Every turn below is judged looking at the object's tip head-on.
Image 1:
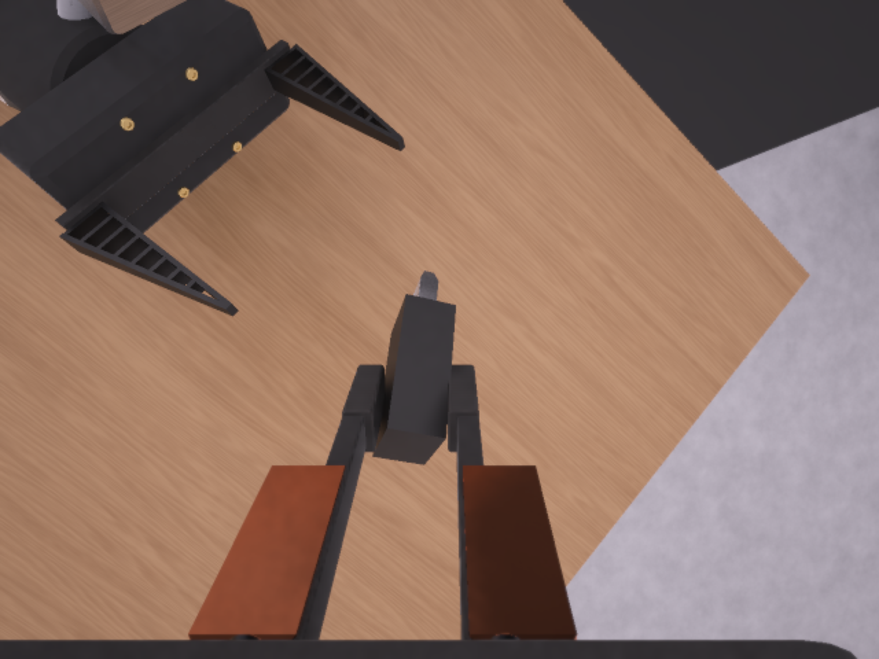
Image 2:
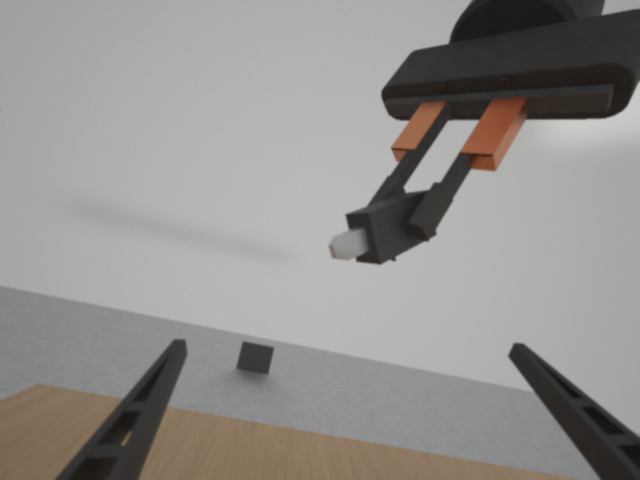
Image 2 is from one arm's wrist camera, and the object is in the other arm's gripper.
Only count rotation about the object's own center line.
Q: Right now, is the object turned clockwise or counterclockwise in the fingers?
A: Counterclockwise
